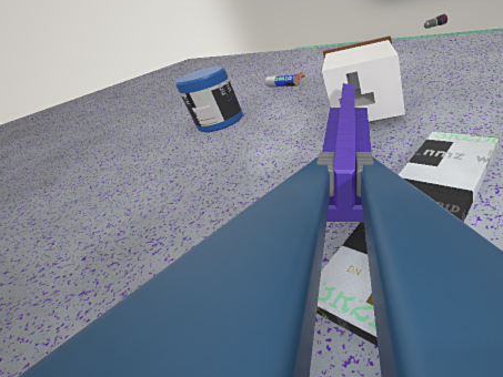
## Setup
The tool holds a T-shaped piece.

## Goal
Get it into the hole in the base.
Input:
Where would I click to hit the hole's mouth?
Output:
(355, 90)

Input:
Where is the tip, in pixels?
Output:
(348, 101)

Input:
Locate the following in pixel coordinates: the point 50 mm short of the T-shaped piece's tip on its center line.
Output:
(347, 131)

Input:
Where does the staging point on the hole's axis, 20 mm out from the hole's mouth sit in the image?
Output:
(355, 99)

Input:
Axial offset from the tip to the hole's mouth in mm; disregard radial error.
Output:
Unclear from this far: probably 1 to 27 mm. A closer look would help.

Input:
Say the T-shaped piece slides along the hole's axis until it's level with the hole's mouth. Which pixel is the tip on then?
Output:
(348, 93)

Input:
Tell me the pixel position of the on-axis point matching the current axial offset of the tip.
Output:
(355, 97)

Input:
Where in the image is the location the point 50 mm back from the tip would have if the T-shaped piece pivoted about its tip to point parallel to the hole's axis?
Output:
(349, 130)

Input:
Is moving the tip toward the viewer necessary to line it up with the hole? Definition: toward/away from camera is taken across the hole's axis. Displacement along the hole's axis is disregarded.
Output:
yes

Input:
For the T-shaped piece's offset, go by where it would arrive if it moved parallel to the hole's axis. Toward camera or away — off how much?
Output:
3 mm away from the camera.

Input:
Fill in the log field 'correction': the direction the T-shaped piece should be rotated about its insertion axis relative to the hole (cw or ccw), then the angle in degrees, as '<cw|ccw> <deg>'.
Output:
ccw 12

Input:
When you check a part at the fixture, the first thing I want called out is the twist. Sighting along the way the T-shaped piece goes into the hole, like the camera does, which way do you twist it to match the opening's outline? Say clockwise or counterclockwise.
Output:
counterclockwise

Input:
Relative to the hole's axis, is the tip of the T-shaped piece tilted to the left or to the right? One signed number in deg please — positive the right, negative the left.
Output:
1

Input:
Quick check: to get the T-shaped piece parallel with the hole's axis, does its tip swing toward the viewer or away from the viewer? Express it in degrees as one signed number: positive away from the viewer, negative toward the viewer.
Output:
0

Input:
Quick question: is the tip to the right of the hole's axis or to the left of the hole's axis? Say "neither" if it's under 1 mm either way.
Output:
left
